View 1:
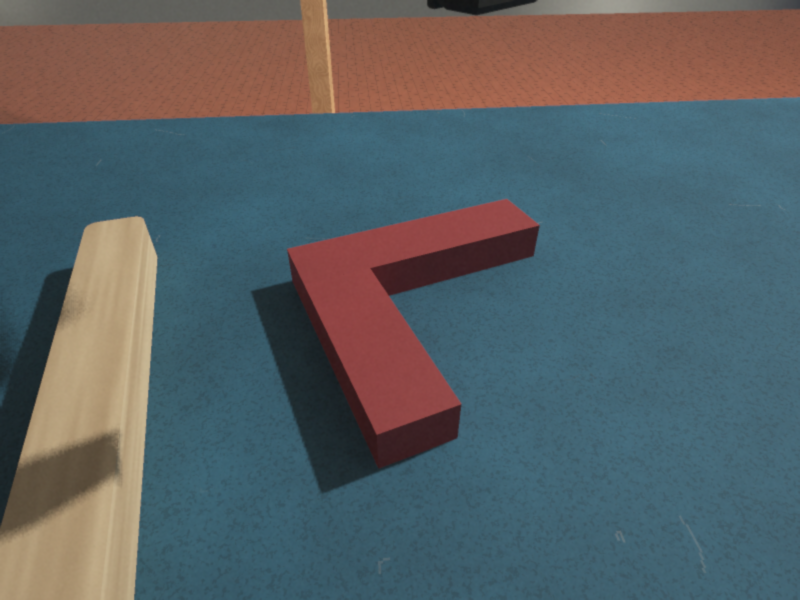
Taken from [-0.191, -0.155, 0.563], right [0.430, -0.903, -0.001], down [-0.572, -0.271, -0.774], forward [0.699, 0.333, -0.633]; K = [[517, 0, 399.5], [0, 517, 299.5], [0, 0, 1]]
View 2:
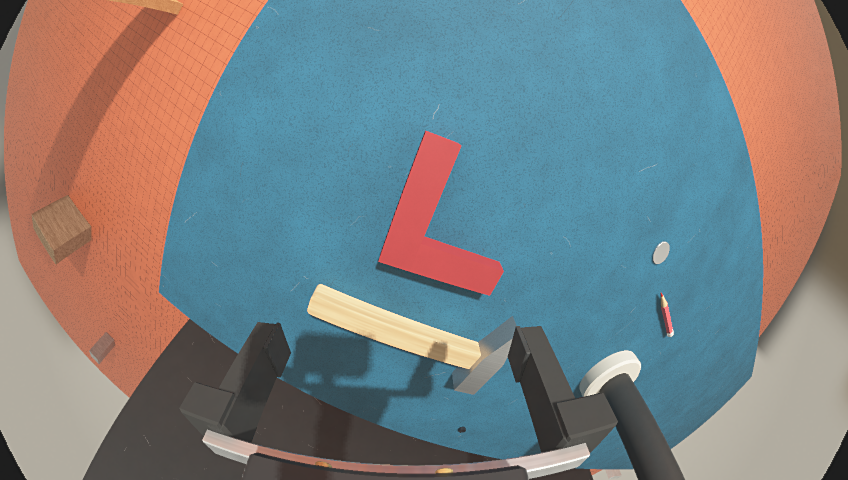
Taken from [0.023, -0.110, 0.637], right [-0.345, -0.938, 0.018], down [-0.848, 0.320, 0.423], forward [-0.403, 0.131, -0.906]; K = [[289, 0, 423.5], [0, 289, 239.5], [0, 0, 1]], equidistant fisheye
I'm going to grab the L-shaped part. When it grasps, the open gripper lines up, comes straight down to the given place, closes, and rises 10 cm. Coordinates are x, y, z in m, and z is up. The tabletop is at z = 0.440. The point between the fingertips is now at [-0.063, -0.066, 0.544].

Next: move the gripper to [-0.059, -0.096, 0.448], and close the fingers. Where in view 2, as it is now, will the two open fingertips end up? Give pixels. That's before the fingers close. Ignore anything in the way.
[366, 231] and [513, 232]

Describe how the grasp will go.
It's held firmly, and lifts cleanly.

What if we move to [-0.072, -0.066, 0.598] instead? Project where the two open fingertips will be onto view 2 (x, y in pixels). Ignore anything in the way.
[260, 445] and [545, 451]

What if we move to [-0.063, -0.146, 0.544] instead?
[444, 295] and [649, 283]

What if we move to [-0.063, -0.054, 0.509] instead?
[291, 301] and [473, 304]

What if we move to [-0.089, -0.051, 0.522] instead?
[304, 347] and [484, 351]

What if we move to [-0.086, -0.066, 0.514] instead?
[324, 330] and [504, 330]

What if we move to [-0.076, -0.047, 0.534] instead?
[280, 347] and [475, 354]

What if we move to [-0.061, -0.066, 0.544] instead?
[284, 335] and [510, 339]

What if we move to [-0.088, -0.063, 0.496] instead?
[328, 315] and [494, 316]
